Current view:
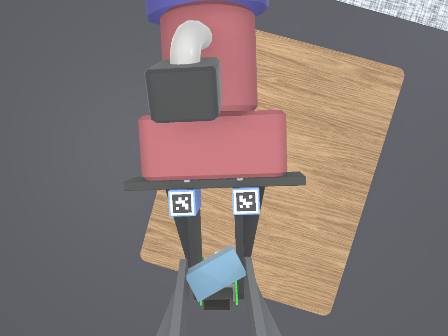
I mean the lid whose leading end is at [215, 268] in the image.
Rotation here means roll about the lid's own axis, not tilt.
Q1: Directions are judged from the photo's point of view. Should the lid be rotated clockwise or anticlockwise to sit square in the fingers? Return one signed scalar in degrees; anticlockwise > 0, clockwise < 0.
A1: -27

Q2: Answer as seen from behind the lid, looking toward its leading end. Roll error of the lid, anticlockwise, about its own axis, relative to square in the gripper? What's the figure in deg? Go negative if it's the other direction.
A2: 27

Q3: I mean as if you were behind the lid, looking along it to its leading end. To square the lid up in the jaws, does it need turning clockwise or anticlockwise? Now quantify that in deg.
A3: 27° clockwise
